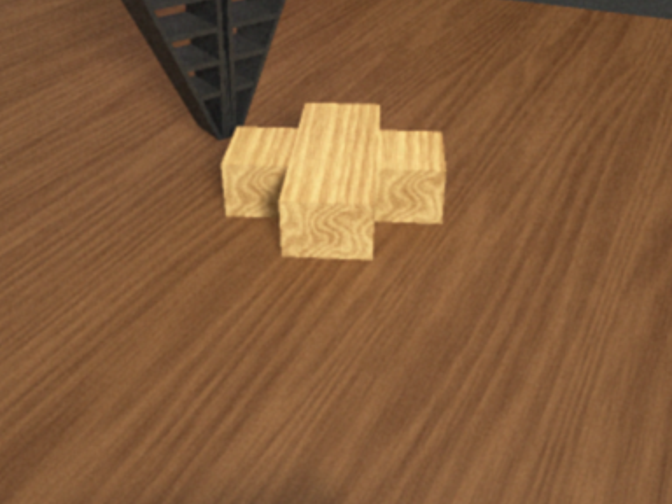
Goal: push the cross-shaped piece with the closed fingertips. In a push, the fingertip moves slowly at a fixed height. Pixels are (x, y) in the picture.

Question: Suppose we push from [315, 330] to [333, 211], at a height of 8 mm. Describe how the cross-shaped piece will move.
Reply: It slides along with almost no turn.

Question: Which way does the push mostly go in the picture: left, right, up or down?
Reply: up
